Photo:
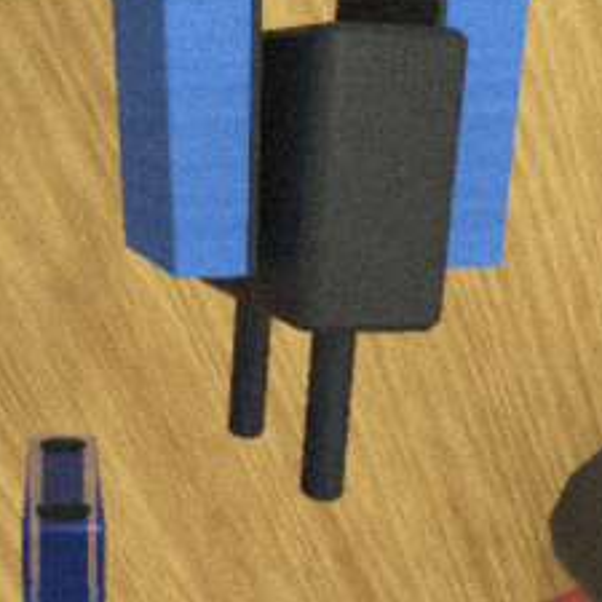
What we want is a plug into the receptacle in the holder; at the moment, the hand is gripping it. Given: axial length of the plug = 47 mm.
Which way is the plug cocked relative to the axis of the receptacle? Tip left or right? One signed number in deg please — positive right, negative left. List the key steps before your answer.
Tip at [279, 462]
30 mm back along its center line: [299, 196]
If it were straight, that would be at [286, 195]
The difference has a component of 13.1 px right
At about 9.54 px/mm, that's 13.1 / 9.54 = 1.4 mm
Its back end leans asin(1.4 / 30) = 3° that way, so its tip points left
=> -3

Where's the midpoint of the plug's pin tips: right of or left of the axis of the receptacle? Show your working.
Tip at [279, 462], receptacle at [62, 474]
Gap along the axis ≈ 0.3 mm
Pushed straight in, it lands at [279, 464]
Its miss has a component of 217.1 px right
Scale that way ≈ 9.06 px/mm
Offset = 217.1 / 9.06 = 24.0 mm
=> right

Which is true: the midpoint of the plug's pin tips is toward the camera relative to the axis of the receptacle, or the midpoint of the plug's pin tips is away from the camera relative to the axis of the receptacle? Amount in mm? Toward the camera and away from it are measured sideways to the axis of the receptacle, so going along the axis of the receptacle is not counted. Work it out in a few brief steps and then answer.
Tip at [279, 462], receptacle at [62, 474]
Gap along the axis ≈ 0.3 mm
Pushed straight in, it lands at [279, 464]
Its miss has a component of 17.3 px away from the camera
Scale that way ≈ 3.28 px/mm
Offset = 17.3 / 3.28 = 5.3 mm
=> away, 5.3 mm

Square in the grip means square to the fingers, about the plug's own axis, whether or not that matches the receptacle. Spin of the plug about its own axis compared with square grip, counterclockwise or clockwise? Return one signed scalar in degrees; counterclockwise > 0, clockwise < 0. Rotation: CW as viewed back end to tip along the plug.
5

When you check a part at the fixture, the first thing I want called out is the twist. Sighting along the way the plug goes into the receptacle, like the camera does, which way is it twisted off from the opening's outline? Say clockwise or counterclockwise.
counterclockwise

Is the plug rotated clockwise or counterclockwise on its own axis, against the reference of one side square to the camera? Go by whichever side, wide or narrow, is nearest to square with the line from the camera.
counterclockwise

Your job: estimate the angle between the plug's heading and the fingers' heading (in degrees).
3°

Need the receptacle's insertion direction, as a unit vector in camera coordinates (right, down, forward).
[0.01, 0.99, 0.16]

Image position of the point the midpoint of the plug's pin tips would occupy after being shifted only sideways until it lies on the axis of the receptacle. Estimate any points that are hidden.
[62, 472]
